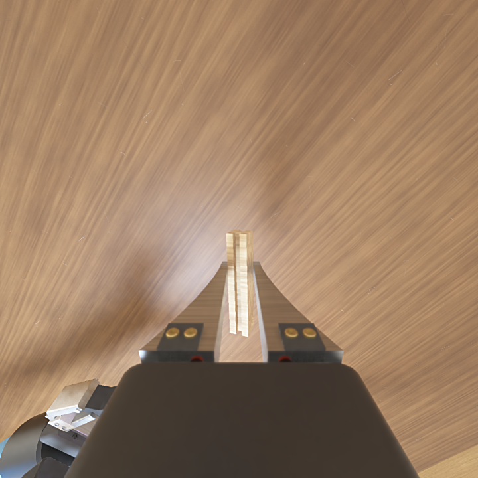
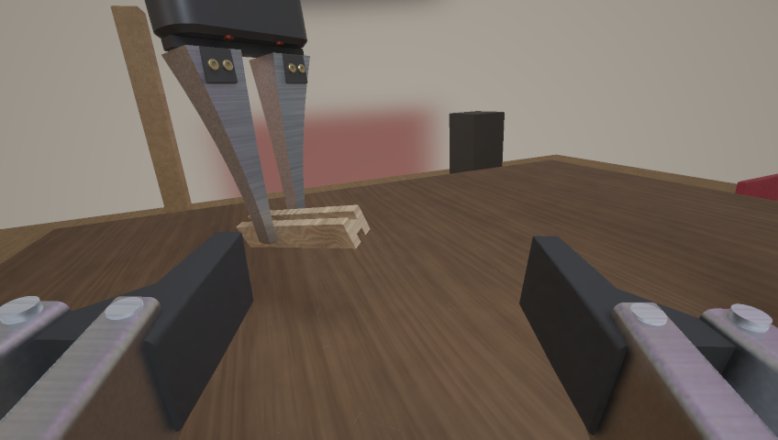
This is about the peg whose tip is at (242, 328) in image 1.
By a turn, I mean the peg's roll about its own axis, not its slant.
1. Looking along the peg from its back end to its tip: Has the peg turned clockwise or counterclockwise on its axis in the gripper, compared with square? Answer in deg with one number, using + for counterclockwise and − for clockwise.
-21
